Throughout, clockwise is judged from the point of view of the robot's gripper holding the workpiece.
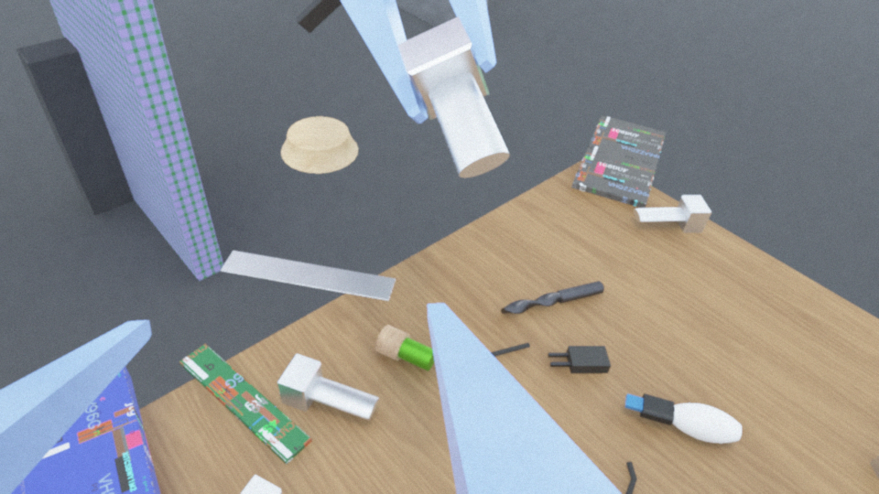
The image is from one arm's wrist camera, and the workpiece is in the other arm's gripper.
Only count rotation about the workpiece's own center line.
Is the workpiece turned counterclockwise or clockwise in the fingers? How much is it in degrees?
Counterclockwise, 18.3 deg
